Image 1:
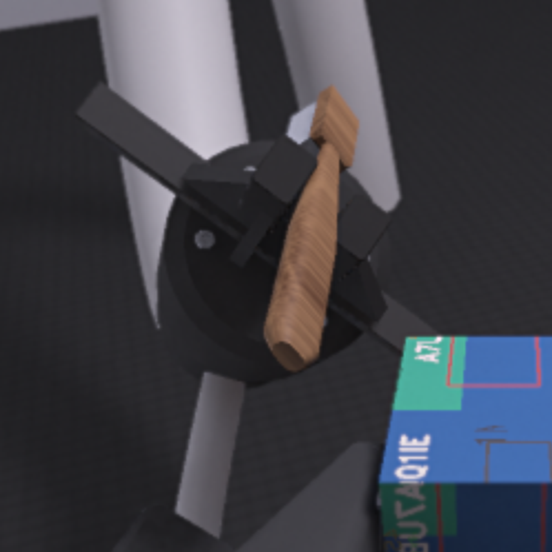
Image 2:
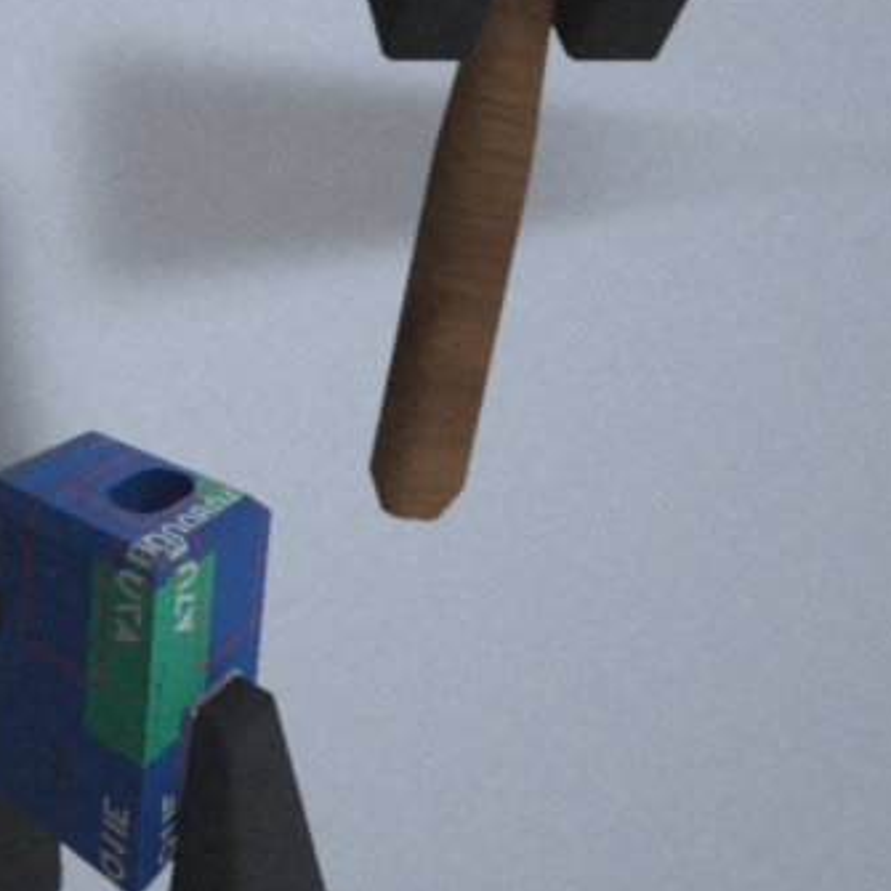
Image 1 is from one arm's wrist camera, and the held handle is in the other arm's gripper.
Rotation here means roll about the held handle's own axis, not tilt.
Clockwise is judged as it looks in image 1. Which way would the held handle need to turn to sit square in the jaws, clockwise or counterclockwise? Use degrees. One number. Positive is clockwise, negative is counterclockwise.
-21
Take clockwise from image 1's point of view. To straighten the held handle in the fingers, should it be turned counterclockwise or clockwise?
Counterclockwise
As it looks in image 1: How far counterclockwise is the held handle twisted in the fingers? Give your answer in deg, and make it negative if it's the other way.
-21
